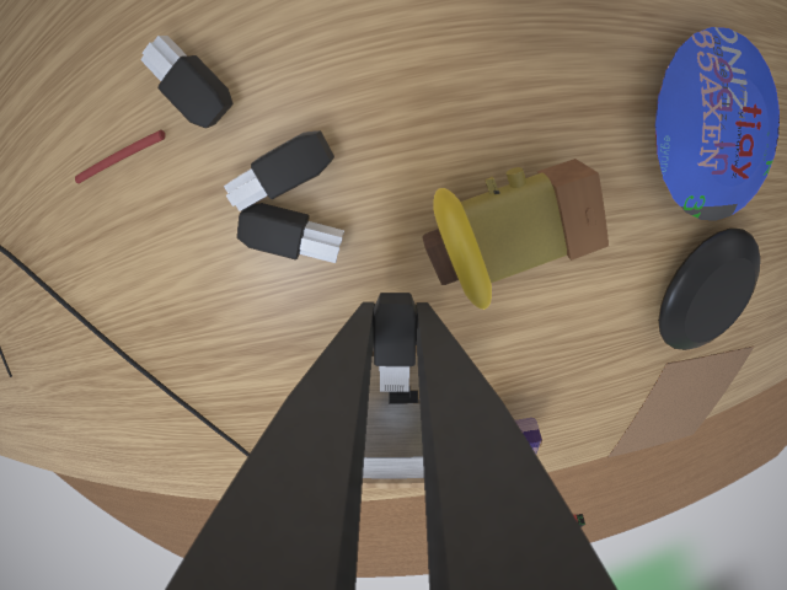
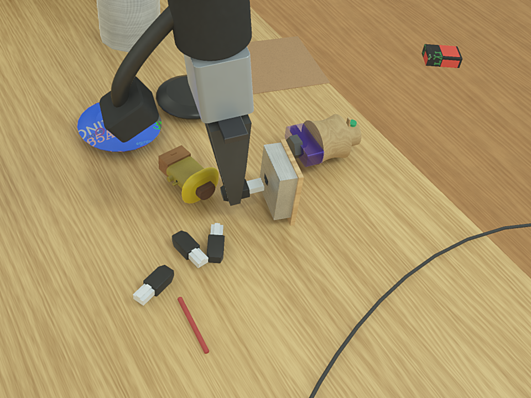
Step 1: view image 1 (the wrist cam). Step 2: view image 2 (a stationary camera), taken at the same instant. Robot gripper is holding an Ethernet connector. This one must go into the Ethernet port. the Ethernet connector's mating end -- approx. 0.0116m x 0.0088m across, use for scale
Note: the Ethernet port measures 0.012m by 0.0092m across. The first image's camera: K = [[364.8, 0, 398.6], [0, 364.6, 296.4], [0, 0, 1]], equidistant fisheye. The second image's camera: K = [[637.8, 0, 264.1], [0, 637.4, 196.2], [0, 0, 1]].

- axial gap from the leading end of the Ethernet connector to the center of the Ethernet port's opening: 5.0 mm
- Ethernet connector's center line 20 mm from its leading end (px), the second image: [242, 188]

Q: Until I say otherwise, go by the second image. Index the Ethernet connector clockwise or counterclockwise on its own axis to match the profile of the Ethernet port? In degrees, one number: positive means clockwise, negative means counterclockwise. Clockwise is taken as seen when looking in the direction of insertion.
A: -1
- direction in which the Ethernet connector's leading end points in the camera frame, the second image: [0.96, -0.24, 0.16]
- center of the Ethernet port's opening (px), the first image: [403, 396]
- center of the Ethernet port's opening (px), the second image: [266, 179]

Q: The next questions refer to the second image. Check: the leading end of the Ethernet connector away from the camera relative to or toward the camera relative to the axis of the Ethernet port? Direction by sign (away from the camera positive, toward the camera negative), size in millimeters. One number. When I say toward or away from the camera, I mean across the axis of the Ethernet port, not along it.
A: -1.7
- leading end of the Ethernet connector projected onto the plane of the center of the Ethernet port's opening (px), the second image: [267, 183]
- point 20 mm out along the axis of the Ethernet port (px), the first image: [404, 364]

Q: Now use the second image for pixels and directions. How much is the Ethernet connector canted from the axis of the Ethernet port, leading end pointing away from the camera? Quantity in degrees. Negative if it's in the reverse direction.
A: -6

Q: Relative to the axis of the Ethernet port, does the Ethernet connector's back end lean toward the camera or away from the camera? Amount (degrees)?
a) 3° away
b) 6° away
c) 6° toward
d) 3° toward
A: b
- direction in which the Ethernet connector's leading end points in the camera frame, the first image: [-0.02, 0.89, 0.45]

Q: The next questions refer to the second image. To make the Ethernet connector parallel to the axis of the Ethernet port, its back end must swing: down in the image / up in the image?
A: up
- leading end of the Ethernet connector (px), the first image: [394, 386]
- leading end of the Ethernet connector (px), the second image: [262, 184]
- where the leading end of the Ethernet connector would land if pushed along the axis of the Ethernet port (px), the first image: [394, 394]
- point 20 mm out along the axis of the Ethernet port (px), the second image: [246, 182]

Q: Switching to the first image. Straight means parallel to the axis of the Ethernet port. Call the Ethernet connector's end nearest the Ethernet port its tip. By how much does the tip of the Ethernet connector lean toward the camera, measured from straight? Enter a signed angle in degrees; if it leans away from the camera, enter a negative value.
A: 8°

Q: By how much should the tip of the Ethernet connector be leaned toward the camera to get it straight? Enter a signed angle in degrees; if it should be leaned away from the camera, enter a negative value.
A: -8°
